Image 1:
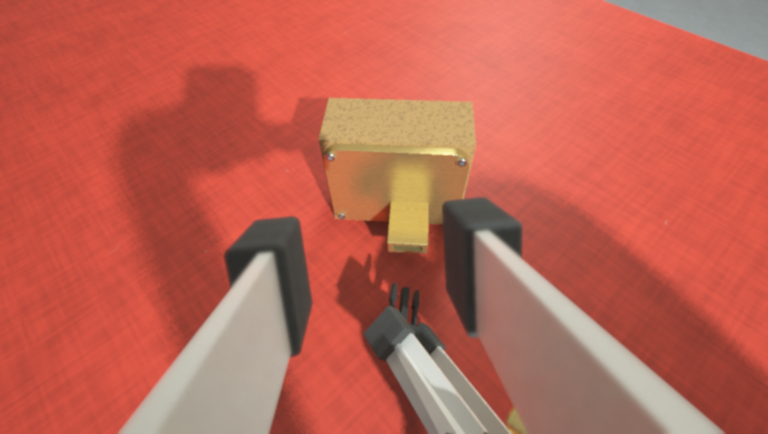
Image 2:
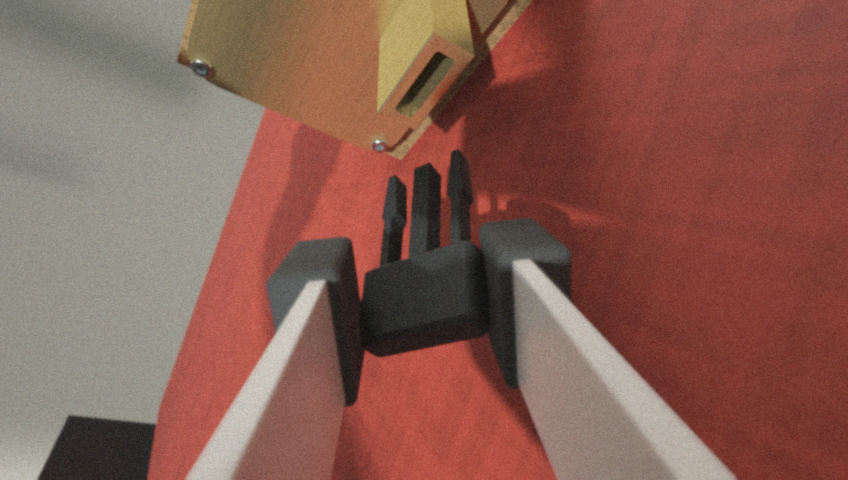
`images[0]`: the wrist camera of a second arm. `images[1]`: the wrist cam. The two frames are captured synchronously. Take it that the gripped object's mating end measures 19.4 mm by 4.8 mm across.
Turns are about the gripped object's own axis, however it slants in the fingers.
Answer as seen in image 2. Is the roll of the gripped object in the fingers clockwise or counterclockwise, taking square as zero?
Counterclockwise
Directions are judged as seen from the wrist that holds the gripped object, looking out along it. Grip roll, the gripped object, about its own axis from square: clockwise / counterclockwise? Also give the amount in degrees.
29° counterclockwise
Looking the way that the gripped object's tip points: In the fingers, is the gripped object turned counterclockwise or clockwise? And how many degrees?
29° counterclockwise
